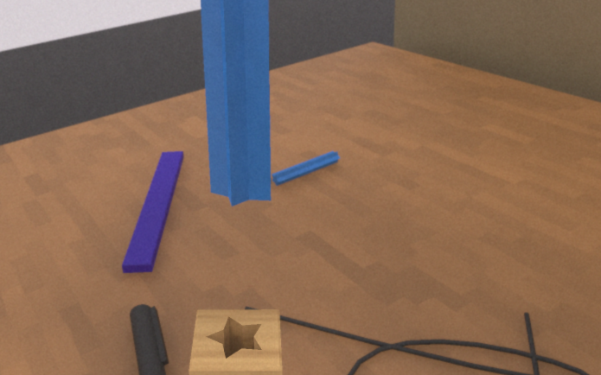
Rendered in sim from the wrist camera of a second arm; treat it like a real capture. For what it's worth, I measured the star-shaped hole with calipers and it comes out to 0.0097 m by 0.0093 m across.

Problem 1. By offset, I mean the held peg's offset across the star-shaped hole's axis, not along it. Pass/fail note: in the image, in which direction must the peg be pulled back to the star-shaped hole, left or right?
Left

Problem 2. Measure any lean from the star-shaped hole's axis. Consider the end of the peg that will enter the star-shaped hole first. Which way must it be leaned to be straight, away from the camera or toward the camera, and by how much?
Away from the camera, 5°

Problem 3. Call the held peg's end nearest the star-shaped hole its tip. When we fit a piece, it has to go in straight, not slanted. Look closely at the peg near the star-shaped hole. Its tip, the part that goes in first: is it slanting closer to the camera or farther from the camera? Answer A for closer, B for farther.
A

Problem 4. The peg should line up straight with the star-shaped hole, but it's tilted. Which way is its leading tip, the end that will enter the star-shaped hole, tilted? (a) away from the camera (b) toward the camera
b
